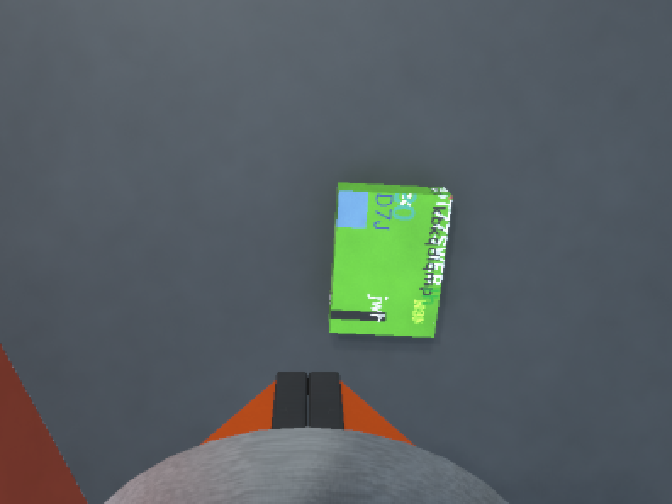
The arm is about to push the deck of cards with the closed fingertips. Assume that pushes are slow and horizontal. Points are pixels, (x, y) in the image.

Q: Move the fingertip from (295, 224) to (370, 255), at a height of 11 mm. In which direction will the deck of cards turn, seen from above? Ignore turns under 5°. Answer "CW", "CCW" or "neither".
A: neither
